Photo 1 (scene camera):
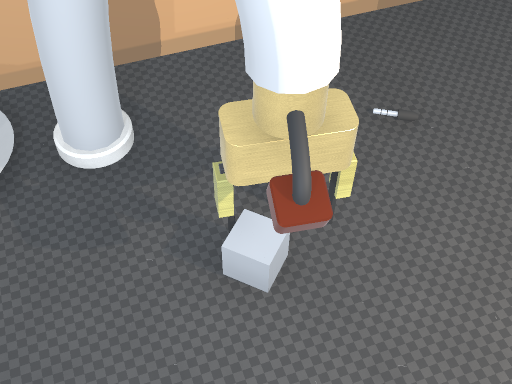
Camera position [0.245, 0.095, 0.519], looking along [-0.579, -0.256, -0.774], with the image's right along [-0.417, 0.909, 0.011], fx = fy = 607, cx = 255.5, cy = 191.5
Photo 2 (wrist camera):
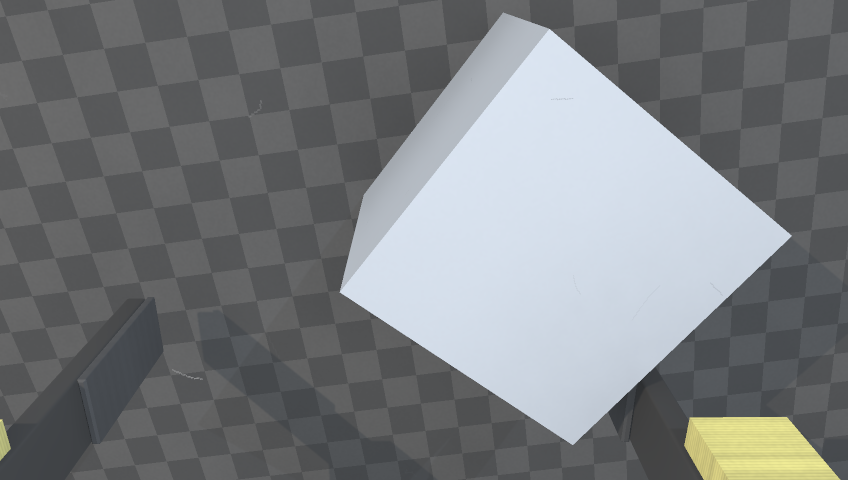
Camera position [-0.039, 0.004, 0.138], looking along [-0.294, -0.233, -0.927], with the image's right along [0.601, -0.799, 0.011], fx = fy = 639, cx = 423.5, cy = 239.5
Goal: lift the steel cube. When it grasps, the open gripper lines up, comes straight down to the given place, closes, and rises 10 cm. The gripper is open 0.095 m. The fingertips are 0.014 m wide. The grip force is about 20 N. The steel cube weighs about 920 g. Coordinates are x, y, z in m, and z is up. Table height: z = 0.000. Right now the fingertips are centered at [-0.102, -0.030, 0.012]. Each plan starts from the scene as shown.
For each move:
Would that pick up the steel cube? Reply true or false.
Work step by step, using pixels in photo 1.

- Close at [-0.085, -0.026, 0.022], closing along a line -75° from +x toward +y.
Open fingertips: [231, 228] and [325, 242]
Their height above the table: 0.022 m
Way in: clear.
The fingers overlap it by 0.027 m from their tips.
They meet a corner or a slope.
That's too steep for friction to hold.
Answer: false

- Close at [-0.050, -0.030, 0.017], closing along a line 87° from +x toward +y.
Open fingertips: [217, 245] and [304, 283]
Their height above the table: 0.017 m
Way in: clear.
The fingers overlap it by 0.032 m from their tips.
Width at the pads: 0.049 m
Once gripped, the pads press on it head-on.
Weight: about 920 g
Center of mass: [256, 250], 0.008 m horizontally from the middle of where it's gripped
The pads can hold that.
Answer: true

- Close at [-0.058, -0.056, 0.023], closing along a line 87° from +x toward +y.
Open fingertips: [198, 226] and [283, 263]
Their height above the table: 0.023 m
Way in: clear.
The fingers overlap it by 0.026 m from their tips.
Width at the pads: 0.048 m
Once gripped, the pads press on it head-on.
Weight: about 920 g
Center of mass: [256, 250], 0.001 m horizontally from the middle of where it's gripped
The pads can hold that.
Answer: true

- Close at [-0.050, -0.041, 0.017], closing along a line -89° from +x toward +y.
Open fingertips: [206, 243] and [295, 277]
Their height above the table: 0.017 m
Way in: clear.
The fingers overlap it by 0.032 m from their tips.
Width at the pads: 0.049 m
Once gripped, the pads press on it head-on.
Weight: about 920 g
Center of mass: [256, 250], 0.008 m horizontally from the middle of where it's gripped
The pads can hold that.
Answer: true

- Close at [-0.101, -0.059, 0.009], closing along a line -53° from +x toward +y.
Open fingertips: [210, 228] and [298, 213]
Their height above the table: 0.009 m
Way in: clear.
Between the pads: nothing. They close 0.005 m to the side of it.
Answer: false
